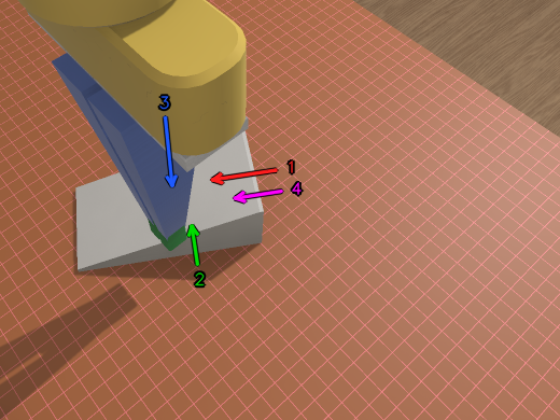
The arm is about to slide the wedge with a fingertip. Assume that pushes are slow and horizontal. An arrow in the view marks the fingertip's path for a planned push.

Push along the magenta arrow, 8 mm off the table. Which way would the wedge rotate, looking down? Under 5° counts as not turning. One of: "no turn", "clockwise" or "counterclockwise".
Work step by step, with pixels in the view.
The push goes from [281, 191] to [235, 198].
In the view, it goes mostly left.
The center of mass is at [189, 201].
The push's line passes through the center of mass.
Pushing left, through the center of mass, slides it with almost no turn.
Answer: no turn
